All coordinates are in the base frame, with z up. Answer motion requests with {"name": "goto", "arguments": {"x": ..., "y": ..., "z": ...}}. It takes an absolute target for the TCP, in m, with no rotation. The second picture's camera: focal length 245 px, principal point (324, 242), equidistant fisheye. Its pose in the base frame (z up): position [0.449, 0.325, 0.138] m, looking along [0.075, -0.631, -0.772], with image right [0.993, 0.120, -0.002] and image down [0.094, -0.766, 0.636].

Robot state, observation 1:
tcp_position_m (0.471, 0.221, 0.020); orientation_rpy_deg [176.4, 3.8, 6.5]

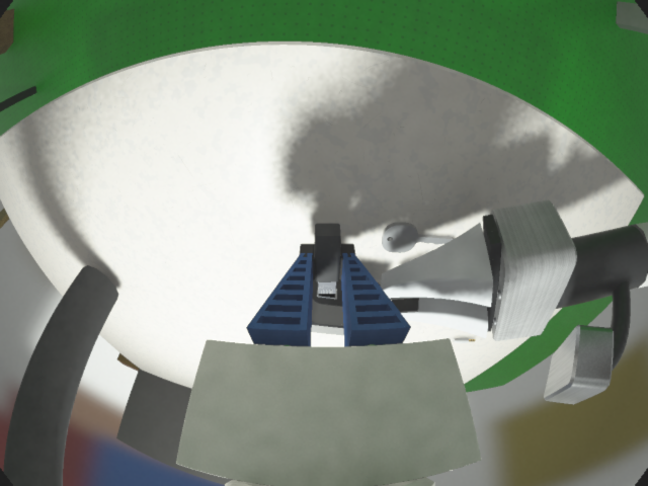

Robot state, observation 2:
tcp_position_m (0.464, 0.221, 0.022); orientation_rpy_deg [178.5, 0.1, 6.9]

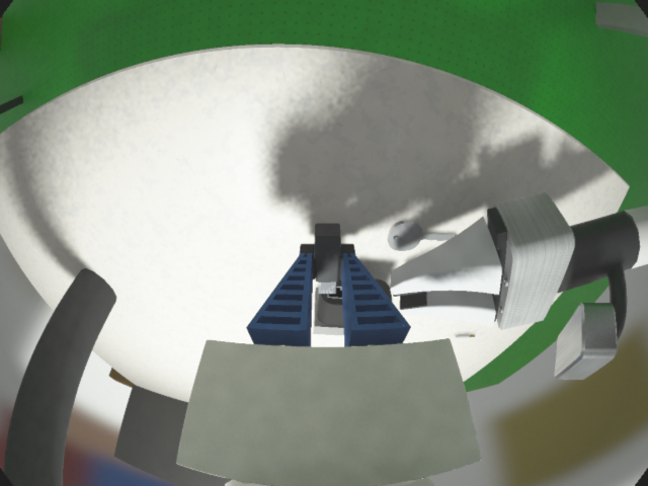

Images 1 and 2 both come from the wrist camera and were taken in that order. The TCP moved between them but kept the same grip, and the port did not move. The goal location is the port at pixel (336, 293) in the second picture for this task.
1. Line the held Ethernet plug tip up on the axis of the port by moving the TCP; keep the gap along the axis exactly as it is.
{"name": "goto", "arguments": {"x": 0.472, "y": 0.221, "z": 0.020}}
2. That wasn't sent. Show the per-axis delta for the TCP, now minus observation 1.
(-0.007, 0.000, 0.002)
